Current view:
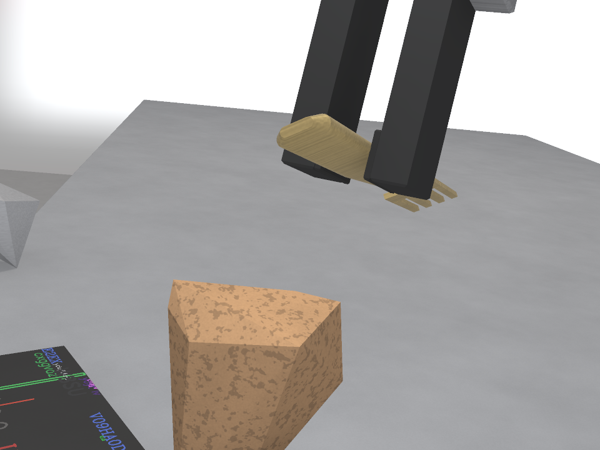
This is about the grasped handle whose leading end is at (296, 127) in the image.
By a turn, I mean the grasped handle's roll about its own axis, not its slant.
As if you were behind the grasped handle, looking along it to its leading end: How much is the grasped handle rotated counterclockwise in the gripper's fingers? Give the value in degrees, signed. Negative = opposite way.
-31.3
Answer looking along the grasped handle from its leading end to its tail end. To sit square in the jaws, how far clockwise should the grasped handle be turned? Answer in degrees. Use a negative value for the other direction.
31.3
